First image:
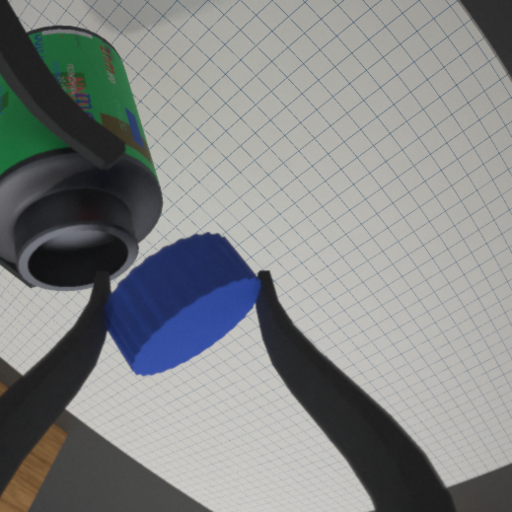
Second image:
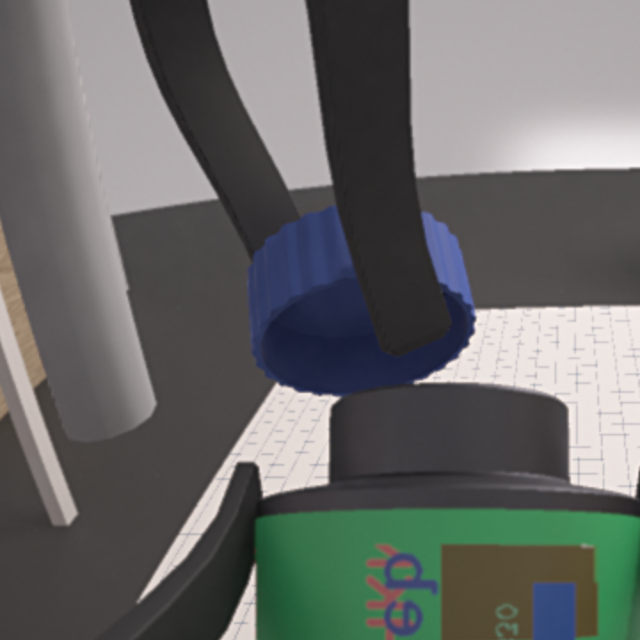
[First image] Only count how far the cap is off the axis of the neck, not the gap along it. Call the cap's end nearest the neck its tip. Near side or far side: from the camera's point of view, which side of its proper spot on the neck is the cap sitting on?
Near side
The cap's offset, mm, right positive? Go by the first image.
27 mm
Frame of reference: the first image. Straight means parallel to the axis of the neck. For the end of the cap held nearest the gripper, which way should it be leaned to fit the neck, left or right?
left
